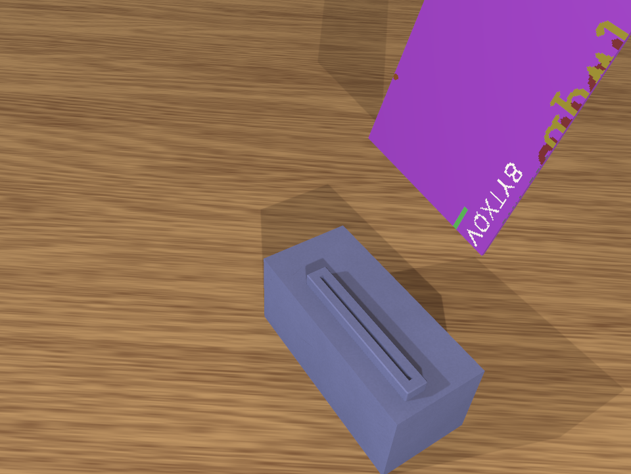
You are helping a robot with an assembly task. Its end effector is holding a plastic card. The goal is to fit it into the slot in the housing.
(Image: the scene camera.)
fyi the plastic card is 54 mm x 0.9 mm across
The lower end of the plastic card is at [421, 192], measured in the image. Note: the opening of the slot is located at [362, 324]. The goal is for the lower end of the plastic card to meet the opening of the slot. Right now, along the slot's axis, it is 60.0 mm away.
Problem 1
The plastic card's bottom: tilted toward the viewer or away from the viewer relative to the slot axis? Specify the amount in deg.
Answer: 3° toward
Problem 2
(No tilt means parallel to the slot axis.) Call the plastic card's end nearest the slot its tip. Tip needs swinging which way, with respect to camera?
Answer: Away from the camera.
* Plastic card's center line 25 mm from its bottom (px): [457, 124]
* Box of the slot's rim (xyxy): [320, 276, 411, 379]
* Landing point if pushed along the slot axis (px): [393, 319]
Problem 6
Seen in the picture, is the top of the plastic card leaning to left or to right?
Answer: right
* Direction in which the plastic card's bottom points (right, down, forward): [-0.27, 0.70, 0.66]
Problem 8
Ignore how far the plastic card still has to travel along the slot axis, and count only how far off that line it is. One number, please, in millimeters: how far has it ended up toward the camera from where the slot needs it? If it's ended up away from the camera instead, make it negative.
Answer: -5 mm
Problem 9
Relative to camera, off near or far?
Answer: Far
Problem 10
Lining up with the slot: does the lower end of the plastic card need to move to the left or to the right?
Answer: Left
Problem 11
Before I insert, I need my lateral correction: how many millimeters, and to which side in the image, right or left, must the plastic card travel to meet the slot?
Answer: 11 mm, left
